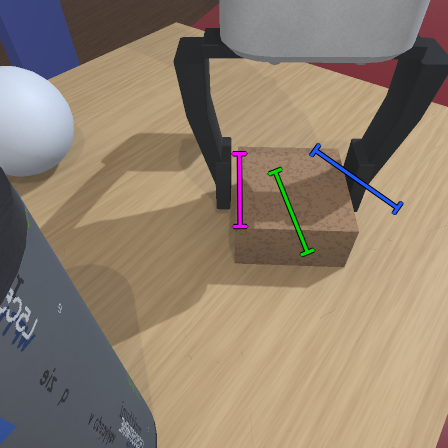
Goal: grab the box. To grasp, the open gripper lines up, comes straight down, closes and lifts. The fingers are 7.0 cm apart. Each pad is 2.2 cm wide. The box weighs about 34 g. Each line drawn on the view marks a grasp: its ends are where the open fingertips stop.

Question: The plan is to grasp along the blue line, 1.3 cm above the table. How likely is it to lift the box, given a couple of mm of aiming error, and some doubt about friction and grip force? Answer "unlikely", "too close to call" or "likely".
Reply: unlikely
